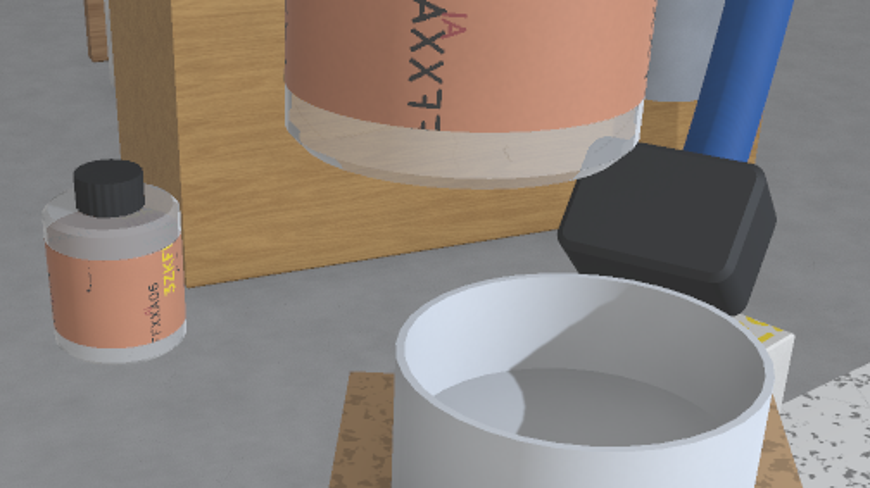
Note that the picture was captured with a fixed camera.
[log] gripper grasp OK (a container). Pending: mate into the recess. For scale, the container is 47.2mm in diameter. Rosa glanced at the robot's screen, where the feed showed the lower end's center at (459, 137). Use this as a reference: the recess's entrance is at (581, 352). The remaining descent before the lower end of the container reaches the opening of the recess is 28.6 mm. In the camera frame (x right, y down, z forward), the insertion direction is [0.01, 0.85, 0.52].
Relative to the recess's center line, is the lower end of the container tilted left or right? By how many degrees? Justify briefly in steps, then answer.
Lower end at (459, 137)
10 mm back along its center line: (464, 63)
If it were straight, that would be at (463, 64)
The difference has a component of 0.7 px right
At about 7.64 px/mm, that's 0.7 / 7.64 = 0.1 mm
Its rear end leans asin(0.1 / 10) = 1° that way, so its lower end points left
=> 1 degree left
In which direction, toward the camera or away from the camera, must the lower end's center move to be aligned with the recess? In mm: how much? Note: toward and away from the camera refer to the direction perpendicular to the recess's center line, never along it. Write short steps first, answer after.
Lower end at (459, 137), recess at (581, 352)
Gap along the axis ≈ 28.6 mm
Pushed straight in, it lands at (449, 326)
Its miss has a component of 17.3 px away from the camera
Scale that way ≈ 3.25 px/mm
Offset = 17.3 / 3.25 = 5.3 mm
=> 5.3 mm toward
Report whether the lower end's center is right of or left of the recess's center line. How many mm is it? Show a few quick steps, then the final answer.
Lower end at (459, 137), recess at (581, 352)
Gap along the axis ≈ 28.6 mm
Pushed straight in, it lands at (449, 326)
Its miss has a component of 133.9 px left
Scale that way ≈ 7.08 px/mm
Offset = 133.9 / 7.08 = 18.9 mm
=> 18.9 mm left
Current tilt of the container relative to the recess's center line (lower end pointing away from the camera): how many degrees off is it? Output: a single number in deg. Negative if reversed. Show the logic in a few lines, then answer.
Lower end at (459, 137)
10 mm back along its center line: (464, 63)
If it were straight, that would be at (463, 64)
The difference has a component of 1.4 px away from the camera
At about 2.36 px/mm, that's 1.4 / 2.36 = 0.6 mm
Its rear end leans asin(0.6 / 10) = 3° that way, so its lower end points toward the camera
=> -3
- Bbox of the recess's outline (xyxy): [405, 276, 765, 446]
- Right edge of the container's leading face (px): (621, 146)
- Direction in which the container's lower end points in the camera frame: [-0.01, 0.88, 0.47]
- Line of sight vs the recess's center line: 62 degrees
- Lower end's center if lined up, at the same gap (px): (602, 158)
